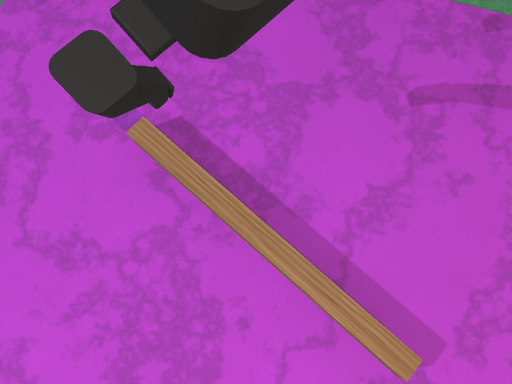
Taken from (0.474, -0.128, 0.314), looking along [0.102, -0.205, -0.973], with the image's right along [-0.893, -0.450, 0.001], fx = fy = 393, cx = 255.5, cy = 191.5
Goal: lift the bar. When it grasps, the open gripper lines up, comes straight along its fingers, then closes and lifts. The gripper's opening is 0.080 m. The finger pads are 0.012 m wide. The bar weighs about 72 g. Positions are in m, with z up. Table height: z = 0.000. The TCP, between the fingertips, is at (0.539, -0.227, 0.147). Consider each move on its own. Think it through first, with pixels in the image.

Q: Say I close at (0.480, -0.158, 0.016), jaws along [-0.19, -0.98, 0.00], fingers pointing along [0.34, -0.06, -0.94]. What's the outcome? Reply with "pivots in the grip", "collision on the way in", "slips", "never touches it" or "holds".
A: Open fingertips: (233, 288) and (297, 203)
Their height above the table: 0.016 m
Way in: clear.
The fingers overlap it by 0.010 m from their tips.
Width at the pads: 0.018 m
Once gripped, the pads press on it head-on.
Weight: about 72 g
Center of mass: (264, 240)
The pads can hold that.
Answer: holds

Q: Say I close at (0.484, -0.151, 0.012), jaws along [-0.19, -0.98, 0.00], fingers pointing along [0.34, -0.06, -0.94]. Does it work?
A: Open fingertips: (224, 293) and (288, 209)
Their height above the table: 0.012 m
Way in: clear.
The fingers overlap it by 0.015 m from their tips.
Width at the pads: 0.018 m
Once gripped, the pads press on it head-on.
Weight: about 72 g
Center of mass: (264, 240)
The pads can hold that.
Answer: Yes
